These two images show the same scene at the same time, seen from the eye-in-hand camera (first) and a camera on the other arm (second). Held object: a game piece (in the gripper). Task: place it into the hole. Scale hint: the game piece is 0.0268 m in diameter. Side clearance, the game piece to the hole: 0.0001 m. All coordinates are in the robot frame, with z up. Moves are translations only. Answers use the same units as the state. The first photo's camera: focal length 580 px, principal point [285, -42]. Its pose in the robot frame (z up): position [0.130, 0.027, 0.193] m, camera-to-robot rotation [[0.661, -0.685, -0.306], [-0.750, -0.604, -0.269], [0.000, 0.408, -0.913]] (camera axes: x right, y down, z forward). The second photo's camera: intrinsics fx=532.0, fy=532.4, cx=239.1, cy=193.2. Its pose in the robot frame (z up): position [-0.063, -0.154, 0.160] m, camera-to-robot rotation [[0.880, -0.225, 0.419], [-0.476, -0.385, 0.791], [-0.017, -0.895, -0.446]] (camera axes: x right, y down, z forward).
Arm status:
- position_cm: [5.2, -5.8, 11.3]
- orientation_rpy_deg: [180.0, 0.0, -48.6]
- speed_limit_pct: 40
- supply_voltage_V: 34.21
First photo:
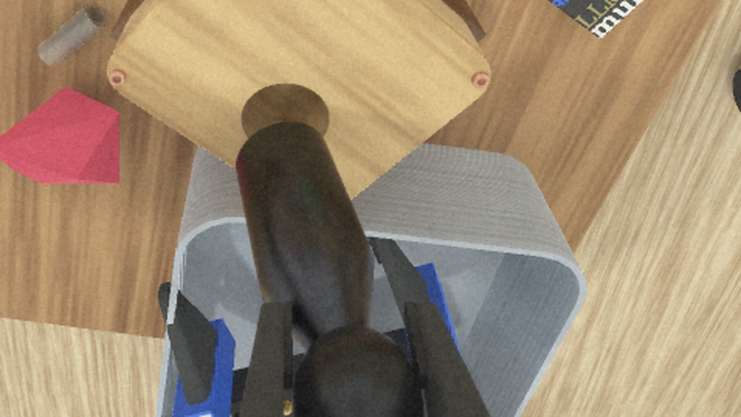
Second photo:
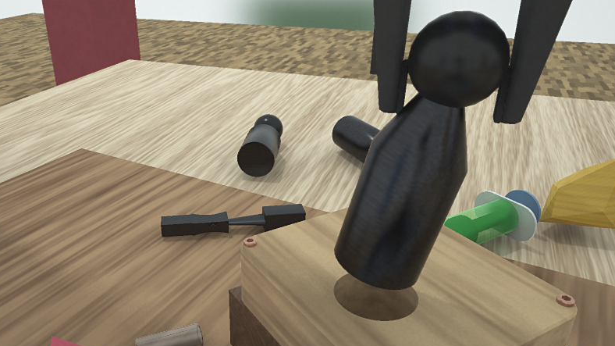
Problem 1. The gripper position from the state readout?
[5.2, -5.8, 11.3]

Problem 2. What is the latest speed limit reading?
40%

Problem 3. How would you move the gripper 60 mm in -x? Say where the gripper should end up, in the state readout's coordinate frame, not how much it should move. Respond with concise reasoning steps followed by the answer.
Now at [5.2, -5.8, 11.3]
Move by [-6.0, 0.0, 0.0]
x: 5.2 - 6.0 = -0.8
y: -5.8 + 0.0 = -5.8
z: 11.3 + 0.0 = 11.3
So: [-0.8, -5.8, 11.3]

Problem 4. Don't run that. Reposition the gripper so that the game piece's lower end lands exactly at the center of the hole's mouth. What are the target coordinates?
[5.5, -5.7, 9.9]
